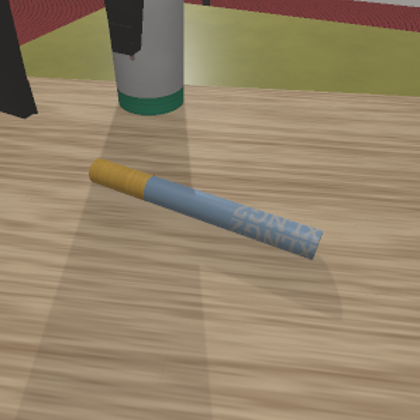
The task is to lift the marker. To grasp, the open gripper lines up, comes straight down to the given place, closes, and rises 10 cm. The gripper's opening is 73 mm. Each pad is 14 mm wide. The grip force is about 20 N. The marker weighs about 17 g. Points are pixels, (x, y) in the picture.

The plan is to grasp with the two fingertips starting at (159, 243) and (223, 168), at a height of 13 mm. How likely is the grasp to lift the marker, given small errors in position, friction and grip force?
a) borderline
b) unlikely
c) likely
a
